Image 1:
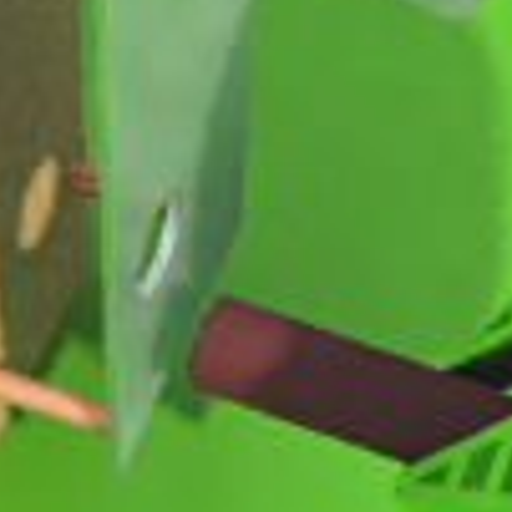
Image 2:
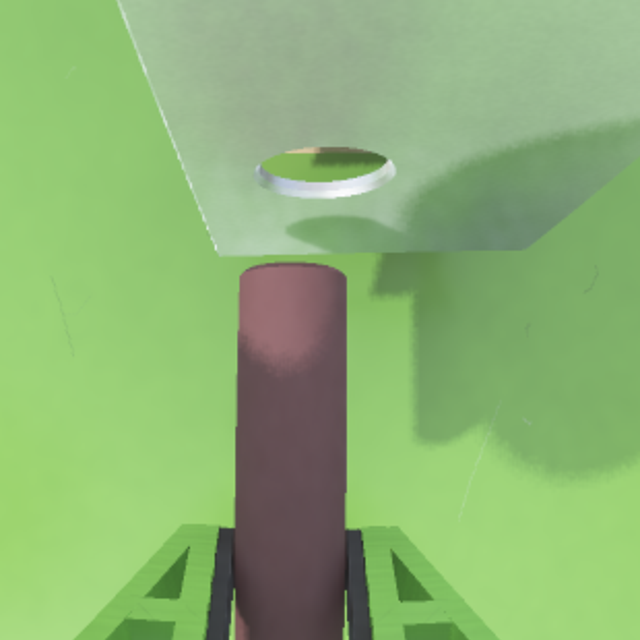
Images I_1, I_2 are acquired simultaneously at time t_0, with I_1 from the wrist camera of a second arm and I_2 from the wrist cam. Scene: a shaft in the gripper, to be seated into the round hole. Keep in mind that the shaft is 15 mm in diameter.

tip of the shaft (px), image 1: x=205, y=339
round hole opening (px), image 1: x=161, y=240
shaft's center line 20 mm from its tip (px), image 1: x=329, y=383
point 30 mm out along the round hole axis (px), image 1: x=355, y=301
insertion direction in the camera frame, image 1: [-0.93, -0.29, 0.21]
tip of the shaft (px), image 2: x=293, y=273
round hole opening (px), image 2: x=324, y=174
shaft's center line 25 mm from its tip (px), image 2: x=291, y=455
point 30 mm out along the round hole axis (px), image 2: x=333, y=426
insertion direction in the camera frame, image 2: [-0.03, -0.98, 0.22]
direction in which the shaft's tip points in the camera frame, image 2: [0.01, -0.98, 0.22]
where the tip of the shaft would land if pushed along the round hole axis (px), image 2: x=291, y=213
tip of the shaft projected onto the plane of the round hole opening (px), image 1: x=151, y=322
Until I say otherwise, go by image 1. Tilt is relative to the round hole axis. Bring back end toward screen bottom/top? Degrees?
Toward screen top, 2°
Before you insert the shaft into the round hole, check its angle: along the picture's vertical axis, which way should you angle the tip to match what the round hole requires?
Down
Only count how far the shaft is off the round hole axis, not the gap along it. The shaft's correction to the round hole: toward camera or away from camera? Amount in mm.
Toward camera, 10 mm.
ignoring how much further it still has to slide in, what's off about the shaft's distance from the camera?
it's too far
